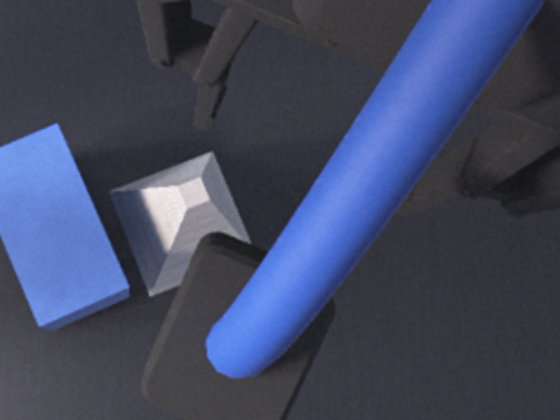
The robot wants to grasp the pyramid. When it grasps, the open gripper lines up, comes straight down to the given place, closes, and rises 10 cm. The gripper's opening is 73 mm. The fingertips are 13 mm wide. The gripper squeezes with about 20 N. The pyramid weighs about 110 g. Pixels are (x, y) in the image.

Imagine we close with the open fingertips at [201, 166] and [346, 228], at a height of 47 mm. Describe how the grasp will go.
A finger hits the pyramid on the way in.
